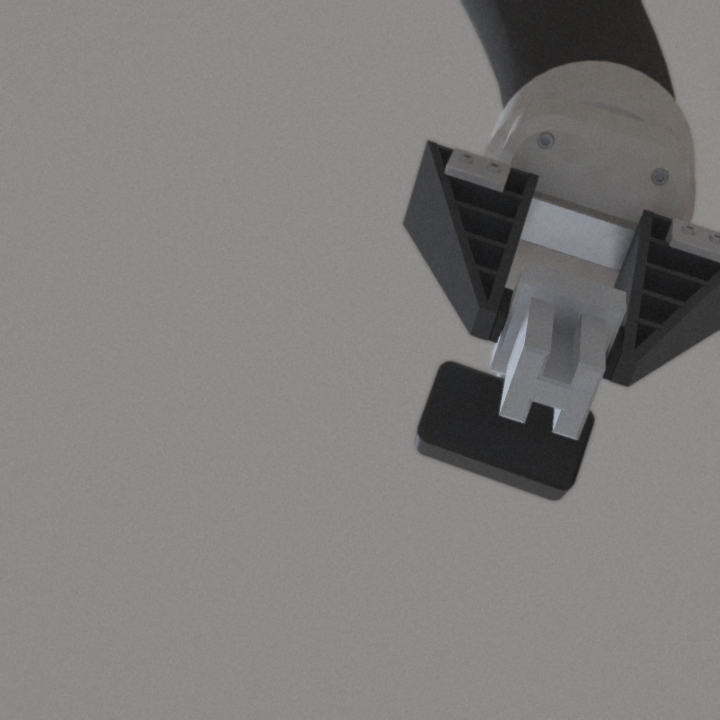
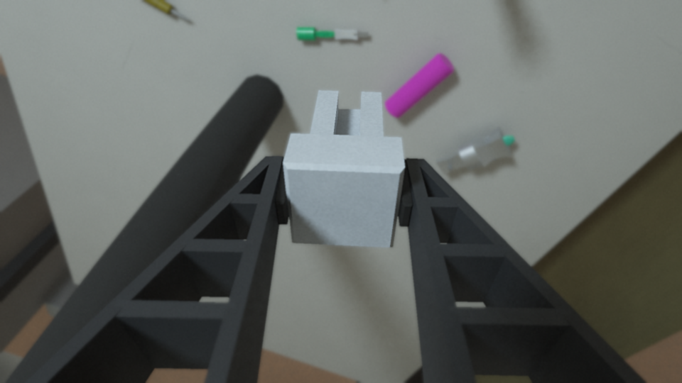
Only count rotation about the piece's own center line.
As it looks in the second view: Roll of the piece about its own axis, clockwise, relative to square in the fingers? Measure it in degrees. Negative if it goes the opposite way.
0
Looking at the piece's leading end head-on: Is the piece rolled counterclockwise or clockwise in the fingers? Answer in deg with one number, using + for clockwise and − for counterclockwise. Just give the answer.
0
